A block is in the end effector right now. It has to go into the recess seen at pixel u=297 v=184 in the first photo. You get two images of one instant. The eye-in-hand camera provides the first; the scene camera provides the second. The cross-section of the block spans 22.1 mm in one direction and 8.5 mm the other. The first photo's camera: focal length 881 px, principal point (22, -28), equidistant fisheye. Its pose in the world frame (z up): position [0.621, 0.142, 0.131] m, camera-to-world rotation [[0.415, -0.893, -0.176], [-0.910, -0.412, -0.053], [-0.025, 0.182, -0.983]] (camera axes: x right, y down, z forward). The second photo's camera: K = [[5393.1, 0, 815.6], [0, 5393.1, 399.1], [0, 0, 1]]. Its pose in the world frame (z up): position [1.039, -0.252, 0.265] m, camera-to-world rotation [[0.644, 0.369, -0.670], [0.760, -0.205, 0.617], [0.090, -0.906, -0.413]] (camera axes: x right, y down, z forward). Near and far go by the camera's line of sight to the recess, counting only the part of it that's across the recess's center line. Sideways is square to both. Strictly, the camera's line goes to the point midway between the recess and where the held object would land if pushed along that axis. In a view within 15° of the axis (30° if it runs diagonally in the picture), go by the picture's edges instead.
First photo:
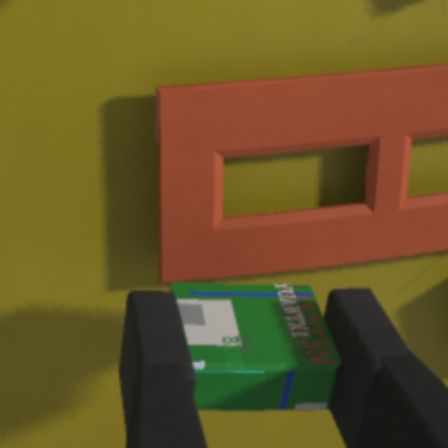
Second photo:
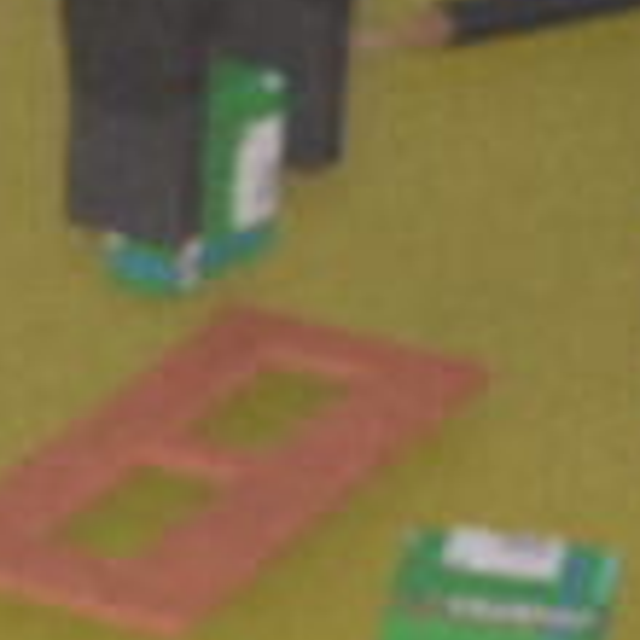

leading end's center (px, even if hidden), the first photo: (237, 304)
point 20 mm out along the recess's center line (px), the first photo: (334, 241)
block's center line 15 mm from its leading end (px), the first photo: (251, 359)
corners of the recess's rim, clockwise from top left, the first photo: (224, 159), (370, 145), (366, 206), (223, 221)
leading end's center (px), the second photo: (188, 271)
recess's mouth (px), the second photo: (269, 398)
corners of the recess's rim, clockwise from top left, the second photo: (177, 425), (275, 350), (359, 371), (263, 447)
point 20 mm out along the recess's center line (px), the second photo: (278, 237)
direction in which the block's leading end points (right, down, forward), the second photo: [-0.10, 0.93, 0.36]
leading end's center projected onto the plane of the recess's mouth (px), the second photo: (185, 332)
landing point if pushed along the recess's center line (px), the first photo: (228, 280)

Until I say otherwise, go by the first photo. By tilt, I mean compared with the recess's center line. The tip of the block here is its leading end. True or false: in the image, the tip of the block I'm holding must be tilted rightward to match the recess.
False

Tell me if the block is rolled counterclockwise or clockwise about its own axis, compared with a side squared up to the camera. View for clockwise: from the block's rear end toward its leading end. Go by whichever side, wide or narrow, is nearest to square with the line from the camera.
clockwise

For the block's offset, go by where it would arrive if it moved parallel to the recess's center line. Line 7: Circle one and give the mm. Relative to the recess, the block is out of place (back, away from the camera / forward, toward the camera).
Back, away from the camera, 10.4 mm

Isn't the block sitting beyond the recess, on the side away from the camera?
Yes

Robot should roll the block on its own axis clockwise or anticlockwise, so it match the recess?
anticlockwise

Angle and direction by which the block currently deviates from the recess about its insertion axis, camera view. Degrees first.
5.9° clockwise

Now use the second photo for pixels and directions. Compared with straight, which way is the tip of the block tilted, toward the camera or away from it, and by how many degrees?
Toward the camera, 3.0°

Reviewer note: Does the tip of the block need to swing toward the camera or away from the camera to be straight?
The tip needs to swing 3.0° away from the camera.

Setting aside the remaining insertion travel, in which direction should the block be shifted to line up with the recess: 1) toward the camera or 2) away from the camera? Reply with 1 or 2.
1

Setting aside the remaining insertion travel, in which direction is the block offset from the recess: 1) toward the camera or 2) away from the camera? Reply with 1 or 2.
2

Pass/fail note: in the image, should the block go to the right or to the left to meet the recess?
To the right

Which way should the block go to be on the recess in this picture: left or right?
right
